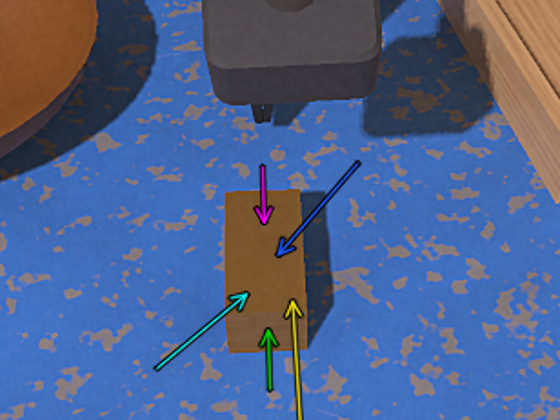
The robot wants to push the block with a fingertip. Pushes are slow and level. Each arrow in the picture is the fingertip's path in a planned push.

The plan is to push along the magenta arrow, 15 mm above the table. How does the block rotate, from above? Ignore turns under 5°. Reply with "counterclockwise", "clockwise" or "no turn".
no turn
